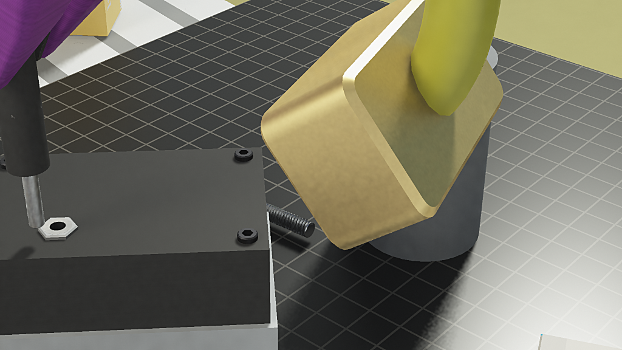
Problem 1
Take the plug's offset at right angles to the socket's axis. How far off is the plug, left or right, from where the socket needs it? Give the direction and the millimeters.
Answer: 5 mm left
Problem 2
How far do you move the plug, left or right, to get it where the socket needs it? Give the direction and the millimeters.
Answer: 5 mm right
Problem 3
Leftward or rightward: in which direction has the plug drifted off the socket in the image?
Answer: Leftward
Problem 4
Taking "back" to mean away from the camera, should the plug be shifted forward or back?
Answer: back
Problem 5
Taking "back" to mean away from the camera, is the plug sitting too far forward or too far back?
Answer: too far forward
